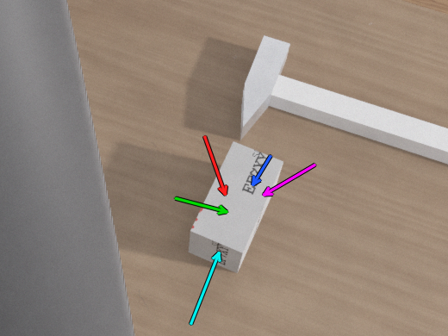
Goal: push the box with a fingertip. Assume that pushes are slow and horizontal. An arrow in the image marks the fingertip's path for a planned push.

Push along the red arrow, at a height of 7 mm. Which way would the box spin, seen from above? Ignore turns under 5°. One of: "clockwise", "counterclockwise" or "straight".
clockwise
